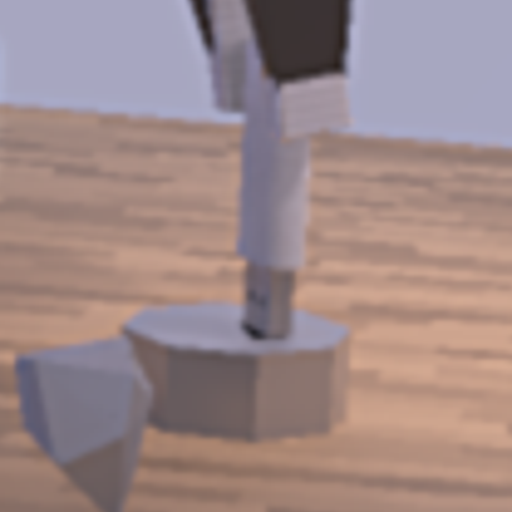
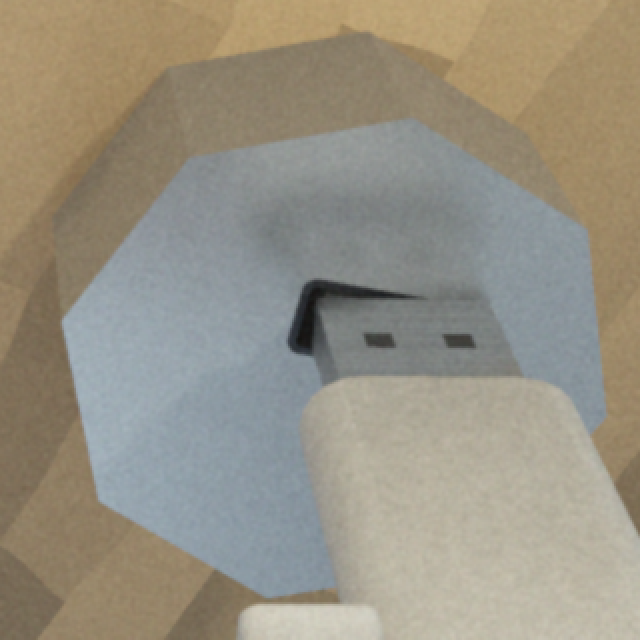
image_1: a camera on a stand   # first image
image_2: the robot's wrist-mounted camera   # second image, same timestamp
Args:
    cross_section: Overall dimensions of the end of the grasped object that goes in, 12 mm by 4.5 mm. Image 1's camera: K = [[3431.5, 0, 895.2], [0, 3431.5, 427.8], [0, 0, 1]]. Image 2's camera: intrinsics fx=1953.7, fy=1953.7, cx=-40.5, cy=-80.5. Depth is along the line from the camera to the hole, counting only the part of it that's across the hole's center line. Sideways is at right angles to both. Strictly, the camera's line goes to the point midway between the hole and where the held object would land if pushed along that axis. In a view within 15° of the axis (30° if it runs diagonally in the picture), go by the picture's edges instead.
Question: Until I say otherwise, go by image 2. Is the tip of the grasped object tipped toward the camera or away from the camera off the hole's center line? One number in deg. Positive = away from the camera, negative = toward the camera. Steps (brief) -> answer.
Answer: Tip at [400, 325]
30 mm back along its center line: [505, 610]
If it were straight, that would be at [516, 612]
The difference has a component of 5.3 px toward the camera
At about 14.92 px/mm, that's 5.3 / 14.92 = 0.4 mm
Its tail end leans asin(0.4 / 30) = 1° that way, so its tip points away from the camera
So: +1
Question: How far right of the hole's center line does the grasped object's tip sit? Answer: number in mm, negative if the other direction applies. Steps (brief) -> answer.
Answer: Tip at [400, 325], hole at [388, 330]
Gap along the axis ≈ 0.3 mm
Pushed straight in, it lands at [399, 323]
Its miss has a component of 12.5 px right
Scale that way ≈ 14.48 px/mm
Offset = 12.5 / 14.48 = 0.9 mm
So: +0.9
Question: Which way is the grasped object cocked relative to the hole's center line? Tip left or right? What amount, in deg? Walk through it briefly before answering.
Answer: Tip at [400, 325]
30 mm back along its center line: [505, 610]
If it were straight, that would be at [516, 612]
The difference has a component of 9.0 px left
At about 18.38 px/mm, that's 9.0 / 18.38 = 0.5 mm
Its tail end leans asin(0.5 / 30) = 1° that way, so its tip points right
So: Right, 1 deg
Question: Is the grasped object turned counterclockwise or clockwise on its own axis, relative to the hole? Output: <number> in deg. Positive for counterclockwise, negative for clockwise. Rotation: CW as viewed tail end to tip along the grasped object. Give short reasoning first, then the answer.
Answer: Across its tip, its midline runs from [313, 324] to [487, 326]
Matched to the hole, that would run from [316, 309] to [483, 341]
So it's rolled about 11° counterclockwise
So: +11
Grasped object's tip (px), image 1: [266, 330]
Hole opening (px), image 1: [262, 331]
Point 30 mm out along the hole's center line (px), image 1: [271, 159]
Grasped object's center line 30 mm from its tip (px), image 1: [275, 157]
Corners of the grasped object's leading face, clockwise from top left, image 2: [315, 296], [489, 298], [484, 354], [311, 353]
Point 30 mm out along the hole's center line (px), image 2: [501, 618]
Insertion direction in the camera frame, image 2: [0.00, -0.33, 0.94]
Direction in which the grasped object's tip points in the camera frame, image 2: [0.02, -0.33, 0.95]
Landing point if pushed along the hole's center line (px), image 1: [266, 332]
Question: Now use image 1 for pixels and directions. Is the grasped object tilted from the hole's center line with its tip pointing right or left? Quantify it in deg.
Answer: 0 deg
